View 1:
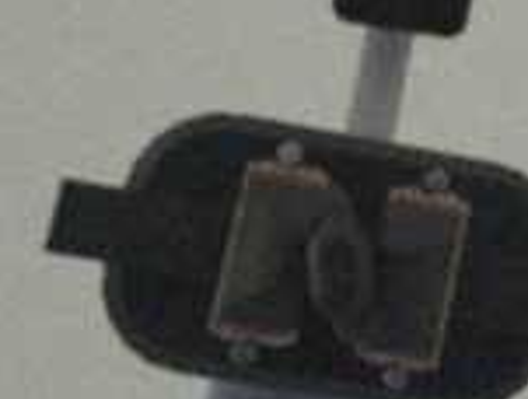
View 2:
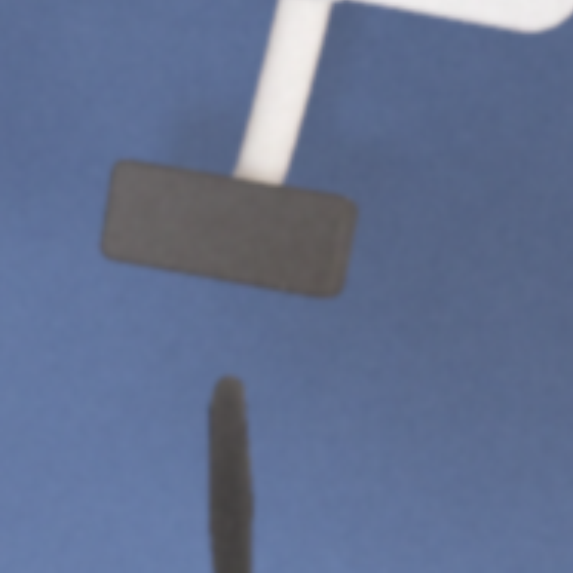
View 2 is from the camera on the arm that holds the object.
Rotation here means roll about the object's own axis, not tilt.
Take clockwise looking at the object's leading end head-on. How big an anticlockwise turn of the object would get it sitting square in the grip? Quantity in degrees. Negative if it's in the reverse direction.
-17.3

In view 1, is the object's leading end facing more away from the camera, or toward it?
Toward

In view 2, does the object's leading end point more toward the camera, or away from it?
Away
